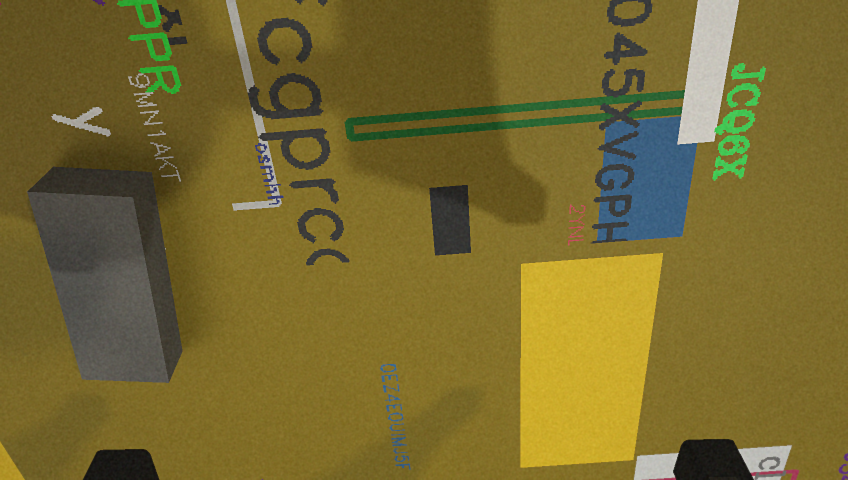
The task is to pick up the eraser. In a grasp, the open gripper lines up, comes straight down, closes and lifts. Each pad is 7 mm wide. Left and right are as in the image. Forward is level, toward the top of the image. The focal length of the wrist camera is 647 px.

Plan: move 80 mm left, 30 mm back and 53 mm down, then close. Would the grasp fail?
Yes

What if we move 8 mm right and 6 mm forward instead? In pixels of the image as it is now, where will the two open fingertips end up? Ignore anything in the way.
[189, 443] and [722, 434]

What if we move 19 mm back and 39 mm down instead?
[222, 386] and [608, 380]

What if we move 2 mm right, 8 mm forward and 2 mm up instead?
[151, 445] and [700, 436]
